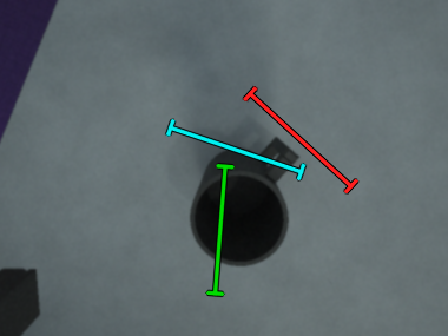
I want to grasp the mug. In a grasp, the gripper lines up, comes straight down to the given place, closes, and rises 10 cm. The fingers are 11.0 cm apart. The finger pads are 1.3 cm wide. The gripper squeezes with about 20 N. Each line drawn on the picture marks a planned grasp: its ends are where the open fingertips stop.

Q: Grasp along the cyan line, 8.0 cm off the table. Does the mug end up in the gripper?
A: Yes.
